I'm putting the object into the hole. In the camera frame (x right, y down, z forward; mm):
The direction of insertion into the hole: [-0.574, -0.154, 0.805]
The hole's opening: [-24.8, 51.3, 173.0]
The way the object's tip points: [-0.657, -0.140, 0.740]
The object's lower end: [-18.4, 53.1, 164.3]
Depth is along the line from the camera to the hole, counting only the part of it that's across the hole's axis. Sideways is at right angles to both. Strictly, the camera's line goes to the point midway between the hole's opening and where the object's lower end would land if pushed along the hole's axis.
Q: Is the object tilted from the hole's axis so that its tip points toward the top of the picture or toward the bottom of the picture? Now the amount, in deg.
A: 5° down

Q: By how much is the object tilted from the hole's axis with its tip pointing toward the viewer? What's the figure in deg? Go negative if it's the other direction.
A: +4

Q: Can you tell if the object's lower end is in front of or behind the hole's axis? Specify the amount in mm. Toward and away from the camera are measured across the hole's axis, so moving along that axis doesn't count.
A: 0.2 mm behind
